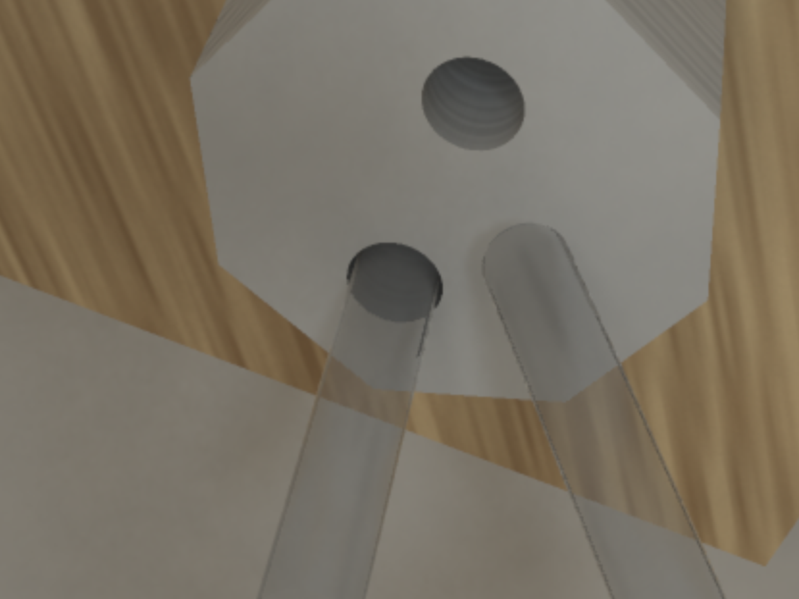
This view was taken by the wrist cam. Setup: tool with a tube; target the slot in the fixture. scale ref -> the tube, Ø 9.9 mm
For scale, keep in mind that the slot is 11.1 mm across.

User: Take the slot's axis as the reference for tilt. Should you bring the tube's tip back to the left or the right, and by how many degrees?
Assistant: The right, 20.3°
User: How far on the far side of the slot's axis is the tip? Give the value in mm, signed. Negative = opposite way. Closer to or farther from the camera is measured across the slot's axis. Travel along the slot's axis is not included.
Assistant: 12
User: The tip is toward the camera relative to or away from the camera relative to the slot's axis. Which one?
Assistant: away
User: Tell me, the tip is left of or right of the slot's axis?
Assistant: right
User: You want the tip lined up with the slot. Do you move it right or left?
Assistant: left
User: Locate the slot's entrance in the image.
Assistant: (473, 104)
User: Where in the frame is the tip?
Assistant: (523, 256)
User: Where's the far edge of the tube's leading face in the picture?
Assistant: (516, 290)
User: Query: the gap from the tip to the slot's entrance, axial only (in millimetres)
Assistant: 8 mm
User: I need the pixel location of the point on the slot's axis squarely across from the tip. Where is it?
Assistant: (464, 142)
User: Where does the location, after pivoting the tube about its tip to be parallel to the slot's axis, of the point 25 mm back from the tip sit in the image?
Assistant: (498, 396)
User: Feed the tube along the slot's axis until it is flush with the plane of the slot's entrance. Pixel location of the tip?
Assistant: (530, 218)
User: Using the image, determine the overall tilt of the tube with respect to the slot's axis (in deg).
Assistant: 20.3 deg
